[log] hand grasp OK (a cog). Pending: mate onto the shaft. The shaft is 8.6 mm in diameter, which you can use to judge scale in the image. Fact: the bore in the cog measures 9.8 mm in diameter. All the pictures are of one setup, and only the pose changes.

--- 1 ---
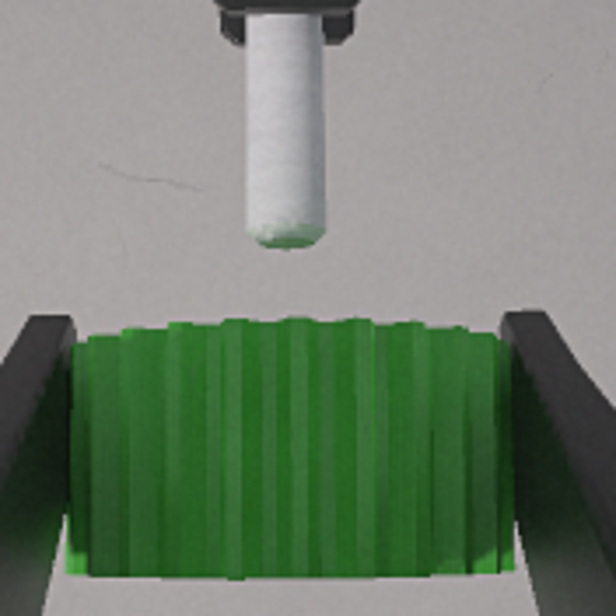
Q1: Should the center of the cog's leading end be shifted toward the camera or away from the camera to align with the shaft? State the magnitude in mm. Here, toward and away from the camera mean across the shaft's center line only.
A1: 0.0 mm
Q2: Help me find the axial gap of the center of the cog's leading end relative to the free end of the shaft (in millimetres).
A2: 11.9 mm

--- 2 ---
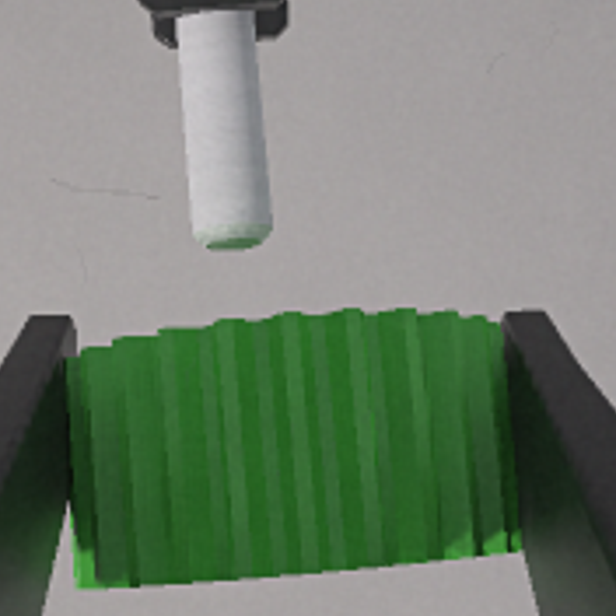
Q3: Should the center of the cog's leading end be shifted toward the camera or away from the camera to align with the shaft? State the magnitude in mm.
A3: toward, 2.8 mm
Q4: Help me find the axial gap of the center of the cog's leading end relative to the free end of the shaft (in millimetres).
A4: 11.5 mm

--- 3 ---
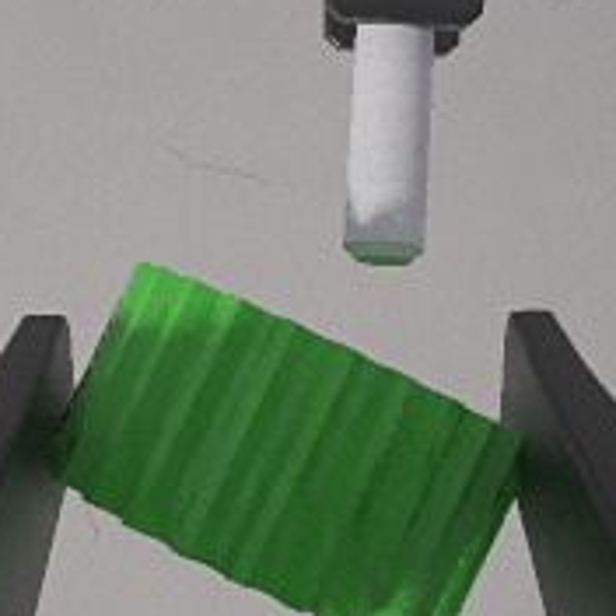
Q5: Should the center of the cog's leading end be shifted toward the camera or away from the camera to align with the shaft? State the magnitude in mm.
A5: toward, 2.6 mm
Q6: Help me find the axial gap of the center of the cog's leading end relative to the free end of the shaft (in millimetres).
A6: 10.2 mm

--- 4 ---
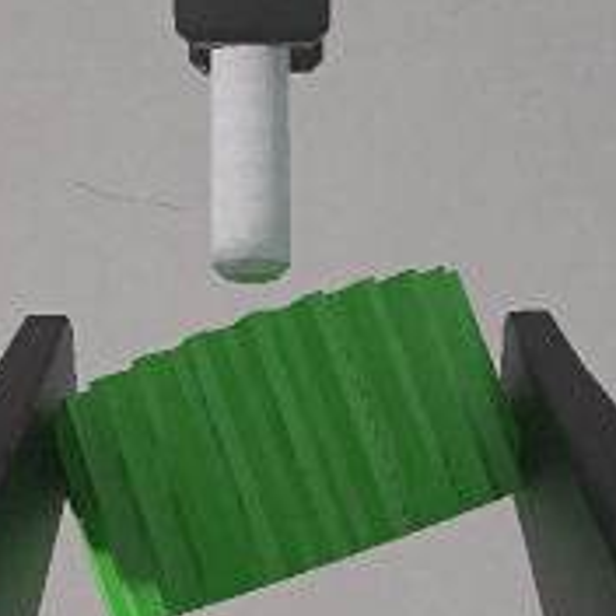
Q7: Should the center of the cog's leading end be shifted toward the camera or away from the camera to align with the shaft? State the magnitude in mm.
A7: 0.0 mm
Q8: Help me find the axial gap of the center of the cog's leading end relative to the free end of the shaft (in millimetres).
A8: 8.2 mm

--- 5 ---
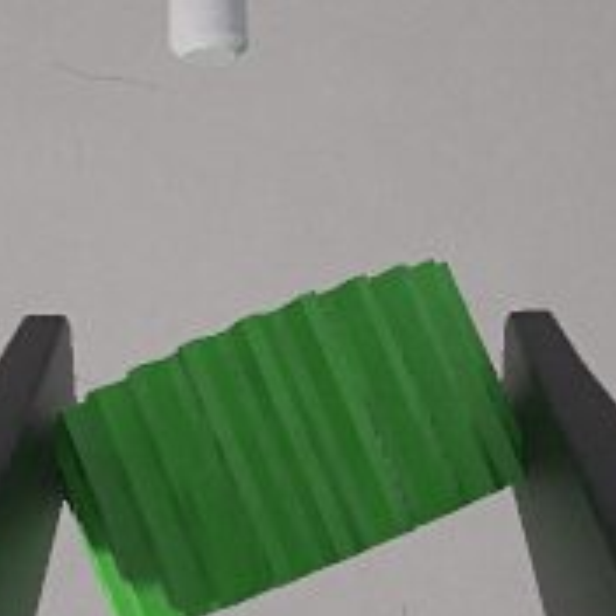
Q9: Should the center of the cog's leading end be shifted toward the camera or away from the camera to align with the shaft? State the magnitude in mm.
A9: toward, 2.8 mm
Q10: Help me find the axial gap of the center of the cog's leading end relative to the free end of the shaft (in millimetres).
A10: 32.5 mm

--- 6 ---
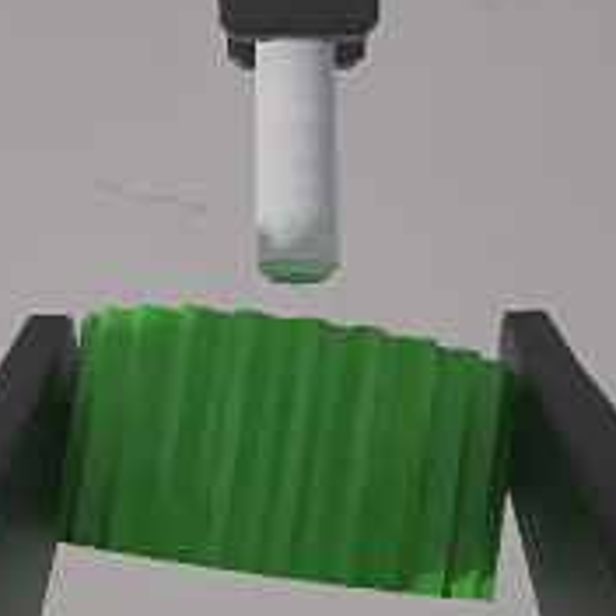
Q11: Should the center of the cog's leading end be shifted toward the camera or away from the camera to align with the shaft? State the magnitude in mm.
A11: toward, 4.4 mm
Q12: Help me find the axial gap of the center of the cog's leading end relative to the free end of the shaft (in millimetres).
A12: 7.1 mm

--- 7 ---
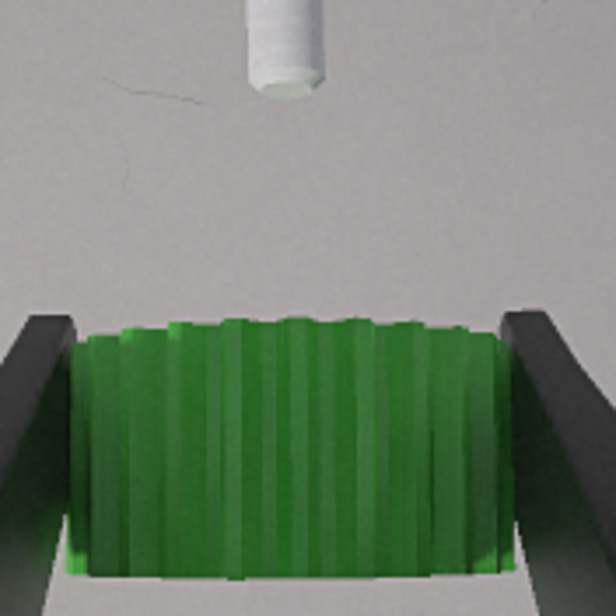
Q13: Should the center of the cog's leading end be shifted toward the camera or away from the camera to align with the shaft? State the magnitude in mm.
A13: 0.0 mm
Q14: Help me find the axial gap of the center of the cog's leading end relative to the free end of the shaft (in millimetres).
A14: 29.3 mm

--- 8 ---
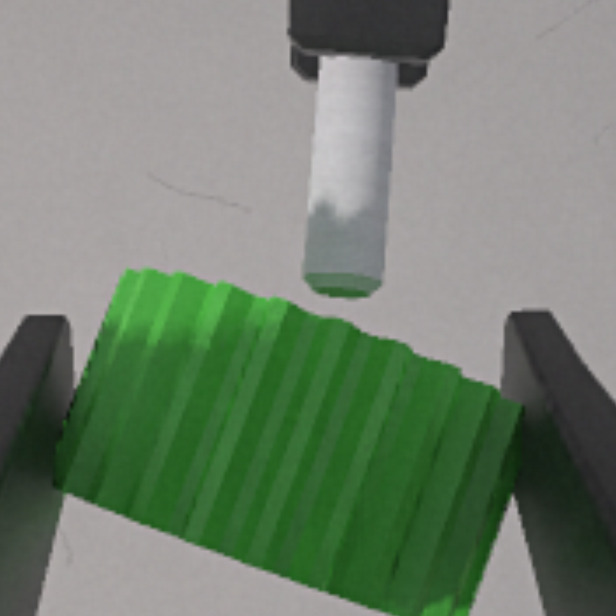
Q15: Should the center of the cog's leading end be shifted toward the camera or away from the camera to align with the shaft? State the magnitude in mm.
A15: toward, 1.9 mm
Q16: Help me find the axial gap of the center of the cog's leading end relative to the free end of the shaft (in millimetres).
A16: 6.3 mm
